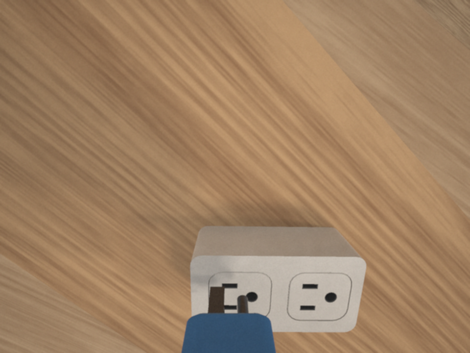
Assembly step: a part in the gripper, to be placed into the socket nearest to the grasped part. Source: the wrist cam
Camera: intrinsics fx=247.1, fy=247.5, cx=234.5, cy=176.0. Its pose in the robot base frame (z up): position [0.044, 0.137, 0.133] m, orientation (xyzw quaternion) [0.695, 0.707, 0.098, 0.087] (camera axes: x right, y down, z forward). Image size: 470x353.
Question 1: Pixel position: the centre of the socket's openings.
(239, 296)
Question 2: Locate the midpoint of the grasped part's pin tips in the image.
(229, 298)
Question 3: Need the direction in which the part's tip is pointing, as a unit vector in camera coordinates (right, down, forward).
[-0.02, -0.36, 0.93]
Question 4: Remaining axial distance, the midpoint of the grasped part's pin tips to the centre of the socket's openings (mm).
10 mm
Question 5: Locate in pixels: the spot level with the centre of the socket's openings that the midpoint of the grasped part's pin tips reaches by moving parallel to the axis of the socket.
(229, 283)
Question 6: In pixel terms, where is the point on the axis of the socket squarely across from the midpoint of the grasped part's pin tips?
(240, 312)
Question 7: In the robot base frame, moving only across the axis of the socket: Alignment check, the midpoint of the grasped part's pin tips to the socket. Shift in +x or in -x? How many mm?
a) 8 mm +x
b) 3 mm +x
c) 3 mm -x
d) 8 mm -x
a
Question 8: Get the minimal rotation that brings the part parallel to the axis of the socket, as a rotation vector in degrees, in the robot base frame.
[0, -6, 0]
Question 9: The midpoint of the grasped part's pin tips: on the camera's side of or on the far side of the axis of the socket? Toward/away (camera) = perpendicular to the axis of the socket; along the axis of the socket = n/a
Camera's side
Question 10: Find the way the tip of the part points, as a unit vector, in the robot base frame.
[-0.11, 0.00, -0.99]
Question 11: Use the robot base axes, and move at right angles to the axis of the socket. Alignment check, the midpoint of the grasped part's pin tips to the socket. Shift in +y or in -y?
+y
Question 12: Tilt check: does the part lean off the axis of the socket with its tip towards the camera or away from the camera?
Towards
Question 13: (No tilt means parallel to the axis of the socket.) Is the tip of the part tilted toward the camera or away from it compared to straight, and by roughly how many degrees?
Toward the camera, 6°
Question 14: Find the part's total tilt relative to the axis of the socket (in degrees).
6
